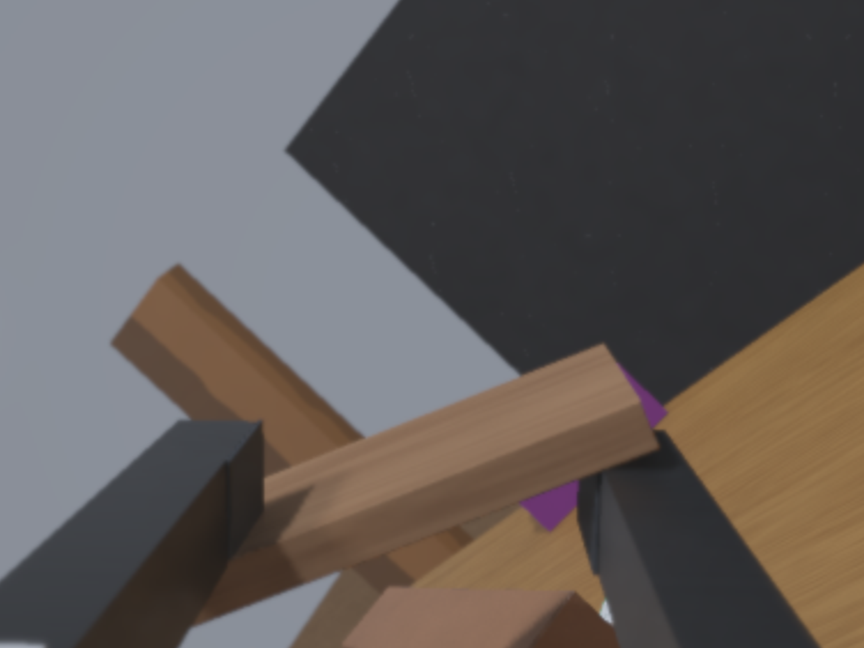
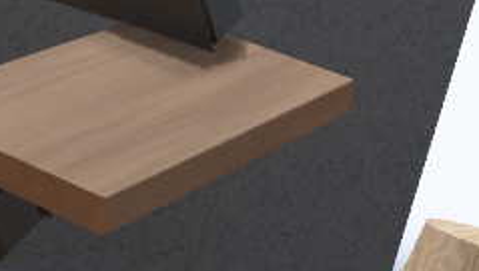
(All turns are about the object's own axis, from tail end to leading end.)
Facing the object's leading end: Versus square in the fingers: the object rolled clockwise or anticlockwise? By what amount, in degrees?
Clockwise, 23°

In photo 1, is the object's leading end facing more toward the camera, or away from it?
Away

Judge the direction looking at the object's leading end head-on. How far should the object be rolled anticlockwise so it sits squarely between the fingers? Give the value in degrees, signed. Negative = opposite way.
23
